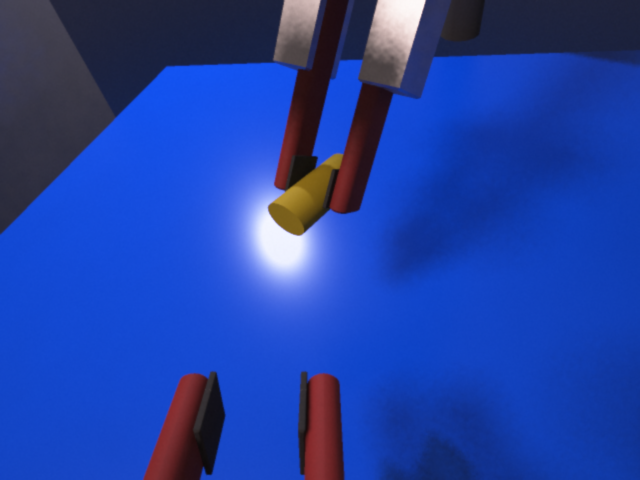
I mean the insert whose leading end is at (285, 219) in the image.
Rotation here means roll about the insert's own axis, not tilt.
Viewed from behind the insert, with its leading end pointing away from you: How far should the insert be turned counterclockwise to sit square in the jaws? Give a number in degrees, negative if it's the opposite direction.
-15
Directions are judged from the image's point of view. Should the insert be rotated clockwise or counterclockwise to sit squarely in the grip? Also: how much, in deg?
15 degrees counterclockwise
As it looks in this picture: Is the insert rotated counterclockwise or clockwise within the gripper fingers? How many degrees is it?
15 degrees clockwise
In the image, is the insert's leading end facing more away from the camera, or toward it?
Toward
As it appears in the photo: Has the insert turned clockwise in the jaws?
Yes
